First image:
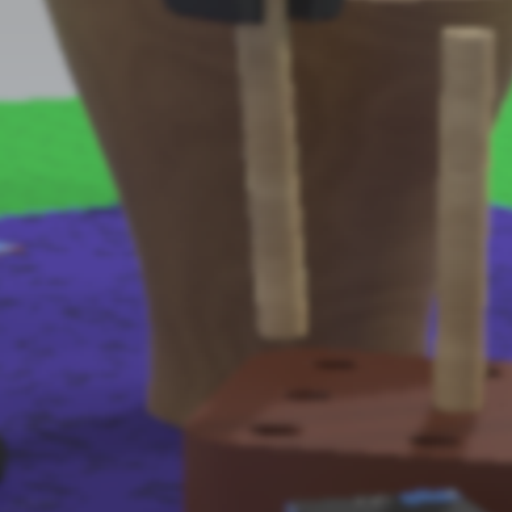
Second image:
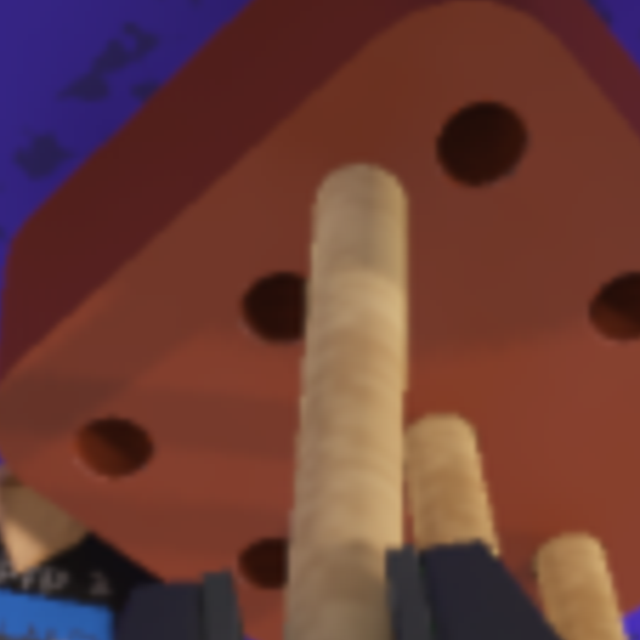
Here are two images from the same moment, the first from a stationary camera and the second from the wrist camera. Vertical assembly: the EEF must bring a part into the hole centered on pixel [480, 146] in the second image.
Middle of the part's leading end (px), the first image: [283, 331]
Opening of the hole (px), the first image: [334, 363]
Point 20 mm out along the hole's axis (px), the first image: [336, 242]
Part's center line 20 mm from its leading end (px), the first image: [274, 209]
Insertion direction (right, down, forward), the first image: [-0.06, 0.96, 0.28]
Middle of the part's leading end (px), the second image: [360, 205]
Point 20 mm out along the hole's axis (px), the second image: [515, 279]
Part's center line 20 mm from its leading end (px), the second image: [354, 352]
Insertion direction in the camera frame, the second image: [-0.05, -0.77, 0.64]
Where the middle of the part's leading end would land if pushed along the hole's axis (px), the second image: [353, 163]
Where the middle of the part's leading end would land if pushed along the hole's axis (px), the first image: [282, 372]
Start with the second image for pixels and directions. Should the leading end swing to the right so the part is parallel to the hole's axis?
No
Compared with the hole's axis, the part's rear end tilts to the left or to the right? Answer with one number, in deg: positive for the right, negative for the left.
-6.3
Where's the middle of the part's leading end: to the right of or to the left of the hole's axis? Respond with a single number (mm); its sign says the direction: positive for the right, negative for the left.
-11.1
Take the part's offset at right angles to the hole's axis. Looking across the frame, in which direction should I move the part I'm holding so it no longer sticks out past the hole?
To the right.
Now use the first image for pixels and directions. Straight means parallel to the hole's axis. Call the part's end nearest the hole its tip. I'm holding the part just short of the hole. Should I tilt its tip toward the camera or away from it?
Toward the camera.
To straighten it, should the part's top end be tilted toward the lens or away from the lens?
Away from the lens, 4.4 degrees.
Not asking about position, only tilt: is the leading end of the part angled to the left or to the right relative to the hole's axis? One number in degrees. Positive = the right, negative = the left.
4.5
